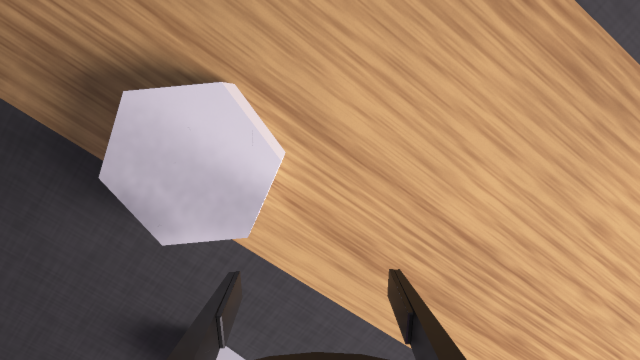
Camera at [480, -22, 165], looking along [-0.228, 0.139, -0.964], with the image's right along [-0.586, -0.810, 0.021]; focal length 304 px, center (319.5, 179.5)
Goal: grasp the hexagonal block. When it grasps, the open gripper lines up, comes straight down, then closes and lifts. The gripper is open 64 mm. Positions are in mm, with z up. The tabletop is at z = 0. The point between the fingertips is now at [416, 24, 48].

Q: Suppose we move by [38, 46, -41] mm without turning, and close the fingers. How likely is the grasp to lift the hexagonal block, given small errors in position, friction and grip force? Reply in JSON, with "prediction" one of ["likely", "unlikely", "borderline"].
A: {"prediction": "borderline"}

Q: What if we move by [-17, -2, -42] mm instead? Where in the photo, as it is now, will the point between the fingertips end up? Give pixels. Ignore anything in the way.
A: [334, 259]

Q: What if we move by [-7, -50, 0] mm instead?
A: [421, 232]

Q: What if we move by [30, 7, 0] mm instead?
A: [258, 241]

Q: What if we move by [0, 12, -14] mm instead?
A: [294, 279]

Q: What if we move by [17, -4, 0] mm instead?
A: [299, 249]
